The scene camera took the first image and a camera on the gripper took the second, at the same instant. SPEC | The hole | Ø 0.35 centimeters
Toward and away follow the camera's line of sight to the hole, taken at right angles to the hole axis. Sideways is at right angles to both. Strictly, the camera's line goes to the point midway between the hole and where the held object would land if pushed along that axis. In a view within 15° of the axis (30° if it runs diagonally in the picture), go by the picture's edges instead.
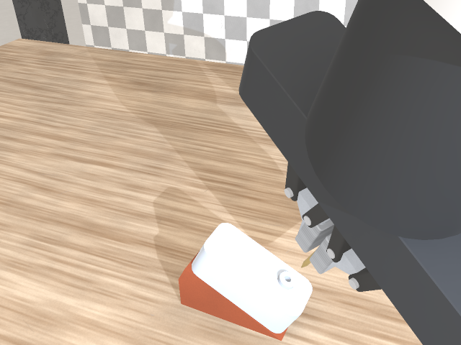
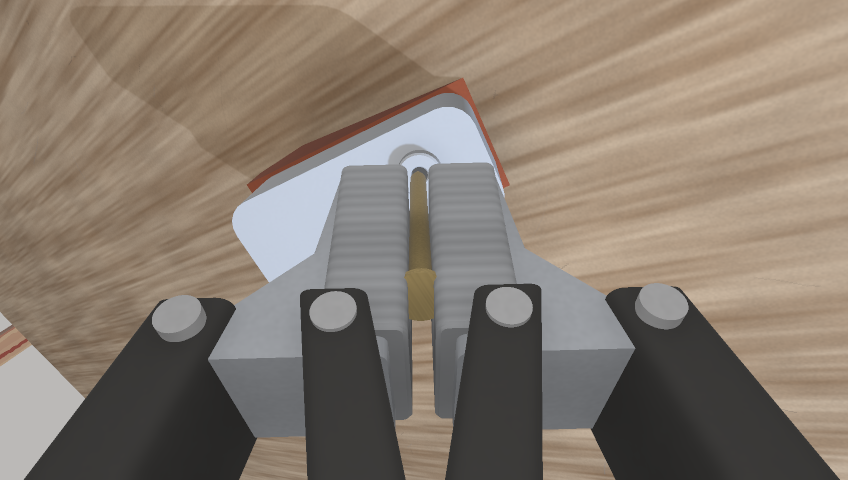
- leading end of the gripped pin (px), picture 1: [301, 267]
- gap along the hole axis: 9.1 mm
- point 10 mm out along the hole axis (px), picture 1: [297, 268]
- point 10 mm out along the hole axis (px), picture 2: [416, 191]
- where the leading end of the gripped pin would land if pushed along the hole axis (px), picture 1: [293, 276]
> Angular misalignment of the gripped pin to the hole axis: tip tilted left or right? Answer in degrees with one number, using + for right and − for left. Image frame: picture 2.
-4.2
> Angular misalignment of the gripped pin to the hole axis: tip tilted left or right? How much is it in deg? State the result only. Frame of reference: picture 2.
4.2° left
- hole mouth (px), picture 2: [419, 175]
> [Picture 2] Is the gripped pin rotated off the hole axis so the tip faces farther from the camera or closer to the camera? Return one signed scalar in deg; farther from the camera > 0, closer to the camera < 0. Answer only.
-0.4
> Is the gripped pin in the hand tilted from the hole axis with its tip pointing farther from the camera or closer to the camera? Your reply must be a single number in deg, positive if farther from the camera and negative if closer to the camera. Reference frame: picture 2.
-0.4
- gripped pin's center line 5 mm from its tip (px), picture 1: [306, 262]
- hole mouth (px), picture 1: [288, 278]
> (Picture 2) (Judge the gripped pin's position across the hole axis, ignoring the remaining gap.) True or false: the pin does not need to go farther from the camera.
False
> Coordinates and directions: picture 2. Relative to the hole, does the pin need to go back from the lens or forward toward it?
Back from the lens, 3.5 mm.
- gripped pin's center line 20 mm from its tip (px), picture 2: [418, 213]
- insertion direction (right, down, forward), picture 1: [-0.39, 0.66, 0.65]
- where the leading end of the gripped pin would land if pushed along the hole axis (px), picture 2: [420, 159]
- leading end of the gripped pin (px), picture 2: [417, 172]
